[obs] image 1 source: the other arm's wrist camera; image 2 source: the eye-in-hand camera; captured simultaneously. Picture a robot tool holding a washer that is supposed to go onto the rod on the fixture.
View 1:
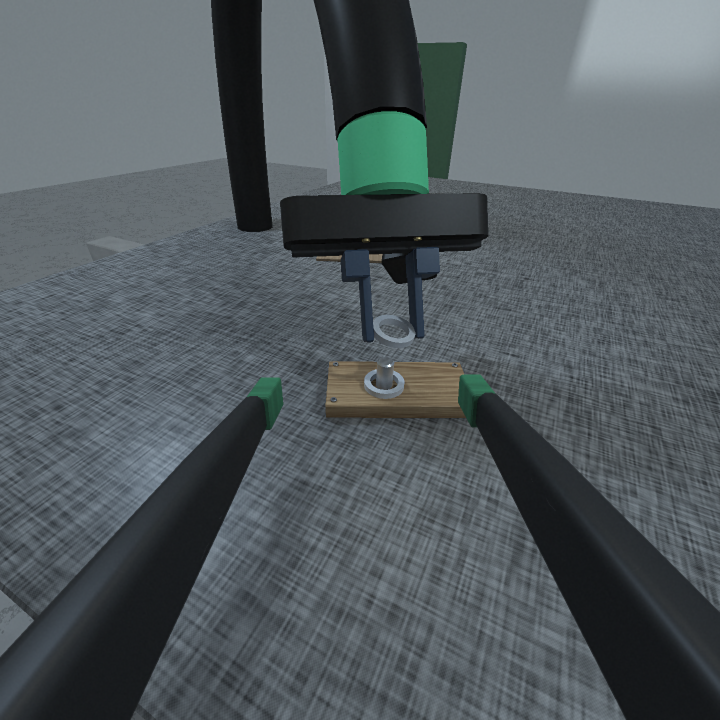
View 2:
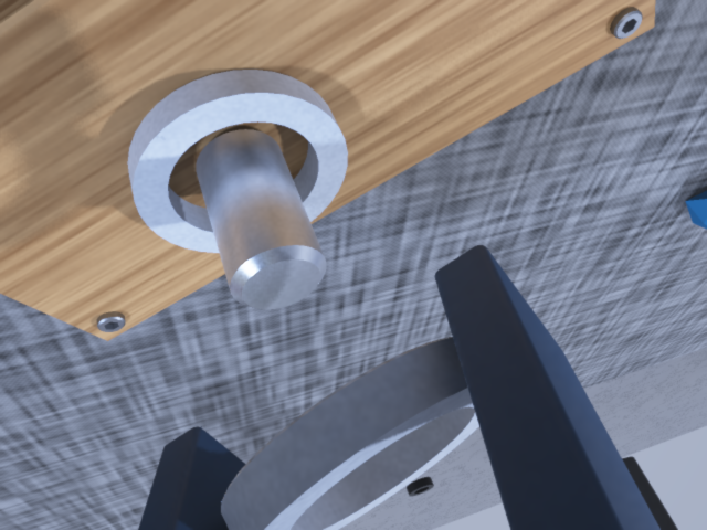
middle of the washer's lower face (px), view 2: (358, 429)
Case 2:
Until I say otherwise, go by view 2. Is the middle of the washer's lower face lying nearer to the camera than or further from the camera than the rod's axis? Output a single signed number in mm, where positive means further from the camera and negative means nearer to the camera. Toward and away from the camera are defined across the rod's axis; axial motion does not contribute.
-3
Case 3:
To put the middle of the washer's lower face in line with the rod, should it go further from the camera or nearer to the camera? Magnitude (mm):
further, 3 mm
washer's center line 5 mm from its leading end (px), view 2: (385, 473)
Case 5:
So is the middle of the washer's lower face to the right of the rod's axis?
yes
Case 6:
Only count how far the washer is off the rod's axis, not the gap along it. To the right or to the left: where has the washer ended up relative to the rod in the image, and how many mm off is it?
To the right, 3 mm
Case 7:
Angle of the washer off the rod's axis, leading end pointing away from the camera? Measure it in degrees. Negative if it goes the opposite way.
-4.3
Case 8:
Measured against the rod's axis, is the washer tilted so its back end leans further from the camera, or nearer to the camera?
further
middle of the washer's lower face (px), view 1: (392, 333)
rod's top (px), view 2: (281, 285)
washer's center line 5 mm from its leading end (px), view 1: (394, 328)
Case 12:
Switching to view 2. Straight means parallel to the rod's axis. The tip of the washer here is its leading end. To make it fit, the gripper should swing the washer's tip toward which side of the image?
Right
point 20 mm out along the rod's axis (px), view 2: (334, 435)
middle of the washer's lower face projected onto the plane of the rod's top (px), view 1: (390, 359)
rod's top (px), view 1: (385, 360)
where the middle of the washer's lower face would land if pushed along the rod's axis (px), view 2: (297, 265)
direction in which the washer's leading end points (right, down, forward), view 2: [-0.53, -0.72, 0.45]
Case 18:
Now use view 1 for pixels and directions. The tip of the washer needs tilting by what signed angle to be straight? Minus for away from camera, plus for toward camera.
+6.3°
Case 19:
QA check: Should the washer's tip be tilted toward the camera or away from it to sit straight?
The tip should be tilted 6.3° toward the camera.
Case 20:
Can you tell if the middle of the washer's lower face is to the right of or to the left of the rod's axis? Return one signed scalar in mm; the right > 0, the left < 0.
3
